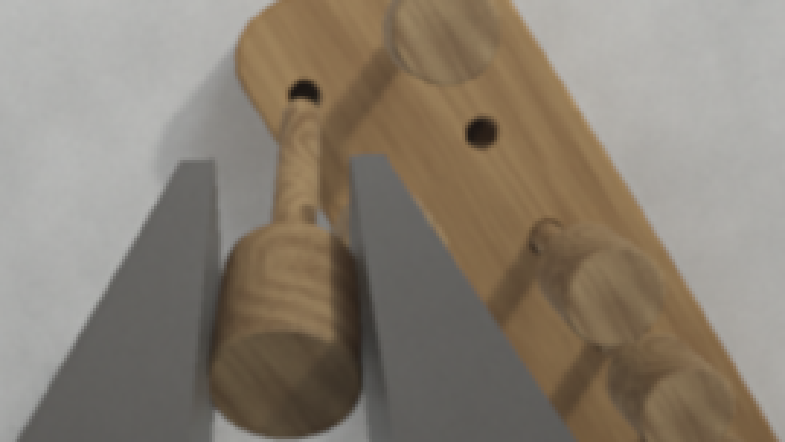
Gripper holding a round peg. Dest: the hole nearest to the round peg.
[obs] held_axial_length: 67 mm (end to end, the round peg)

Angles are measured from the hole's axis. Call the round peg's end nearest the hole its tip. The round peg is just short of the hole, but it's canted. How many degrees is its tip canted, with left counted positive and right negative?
-2°

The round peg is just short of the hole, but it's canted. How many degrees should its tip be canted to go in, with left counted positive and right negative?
+2°

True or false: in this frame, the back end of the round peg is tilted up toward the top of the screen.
False
